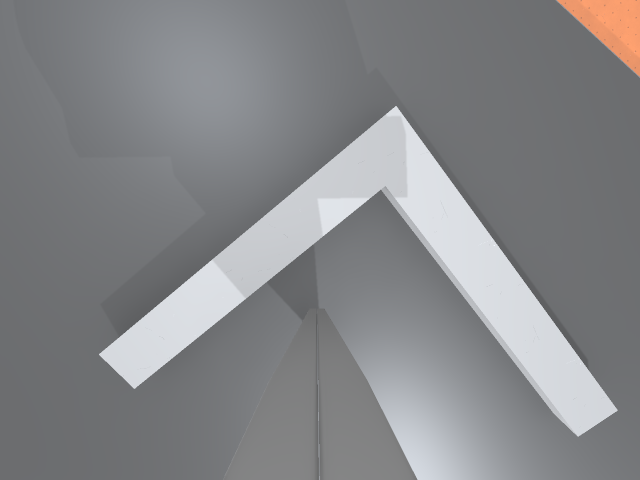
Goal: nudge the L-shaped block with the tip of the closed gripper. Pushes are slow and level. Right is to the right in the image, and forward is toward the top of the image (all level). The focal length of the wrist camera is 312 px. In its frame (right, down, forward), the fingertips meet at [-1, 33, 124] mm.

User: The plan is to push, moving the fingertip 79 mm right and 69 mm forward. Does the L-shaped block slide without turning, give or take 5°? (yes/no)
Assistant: yes

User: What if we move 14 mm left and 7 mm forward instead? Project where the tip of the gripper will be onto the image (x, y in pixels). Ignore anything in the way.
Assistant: [281, 308]
